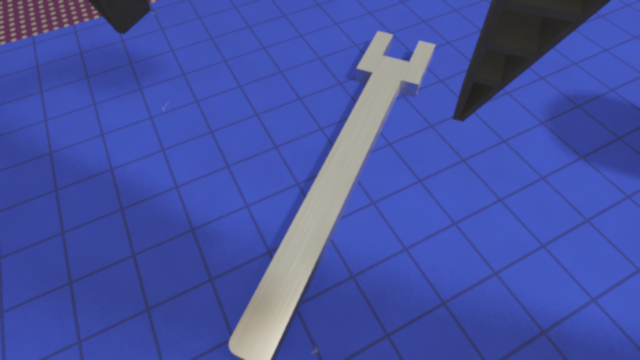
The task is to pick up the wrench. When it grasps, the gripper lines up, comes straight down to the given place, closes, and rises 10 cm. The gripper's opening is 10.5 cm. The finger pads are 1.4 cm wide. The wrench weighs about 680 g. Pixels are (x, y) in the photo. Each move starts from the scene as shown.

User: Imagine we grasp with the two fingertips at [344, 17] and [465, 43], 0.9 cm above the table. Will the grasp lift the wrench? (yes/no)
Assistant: no

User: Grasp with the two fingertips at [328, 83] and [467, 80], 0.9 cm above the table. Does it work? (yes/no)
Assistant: no

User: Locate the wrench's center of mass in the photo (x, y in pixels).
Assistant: [353, 147]

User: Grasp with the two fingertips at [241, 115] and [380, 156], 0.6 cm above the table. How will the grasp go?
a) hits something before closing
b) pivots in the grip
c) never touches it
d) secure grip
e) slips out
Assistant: d
